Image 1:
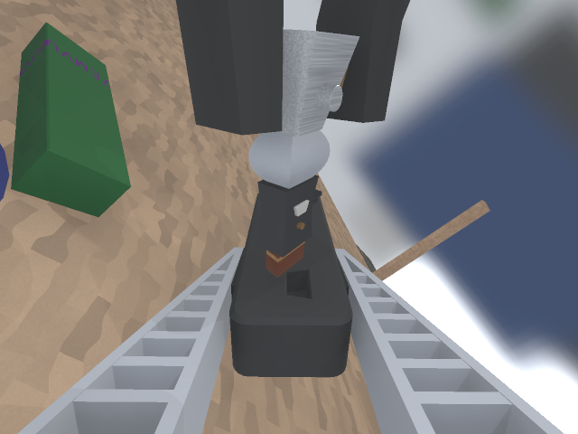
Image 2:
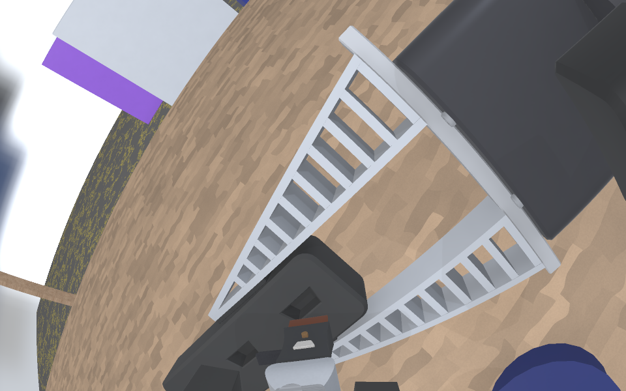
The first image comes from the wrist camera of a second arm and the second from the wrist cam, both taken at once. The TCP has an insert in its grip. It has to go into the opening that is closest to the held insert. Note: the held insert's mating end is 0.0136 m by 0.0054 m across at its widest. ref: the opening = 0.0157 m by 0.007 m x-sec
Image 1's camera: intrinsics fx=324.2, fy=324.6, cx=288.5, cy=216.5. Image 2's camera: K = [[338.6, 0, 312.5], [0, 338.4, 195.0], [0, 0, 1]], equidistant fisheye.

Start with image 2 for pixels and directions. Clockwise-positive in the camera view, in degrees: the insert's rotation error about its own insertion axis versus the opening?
36°
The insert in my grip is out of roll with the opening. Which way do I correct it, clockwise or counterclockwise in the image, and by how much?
Counterclockwise, by 36°.
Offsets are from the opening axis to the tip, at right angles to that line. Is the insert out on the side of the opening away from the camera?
Yes
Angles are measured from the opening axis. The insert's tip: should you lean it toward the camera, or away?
toward
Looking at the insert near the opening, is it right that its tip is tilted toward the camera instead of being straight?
No
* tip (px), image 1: [283, 264]
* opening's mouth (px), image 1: [297, 281]
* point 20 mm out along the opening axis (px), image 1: [300, 224]
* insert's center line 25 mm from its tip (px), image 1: [288, 189]
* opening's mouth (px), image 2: [302, 306]
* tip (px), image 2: [310, 323]
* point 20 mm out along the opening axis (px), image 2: [296, 339]
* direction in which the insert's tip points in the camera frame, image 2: [0.04, -0.13, 0.99]
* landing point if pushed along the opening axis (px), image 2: [311, 314]
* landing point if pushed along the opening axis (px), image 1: [283, 281]
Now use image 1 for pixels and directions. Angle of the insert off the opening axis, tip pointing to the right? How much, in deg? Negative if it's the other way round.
-2
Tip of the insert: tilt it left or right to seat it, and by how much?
Right by 2°
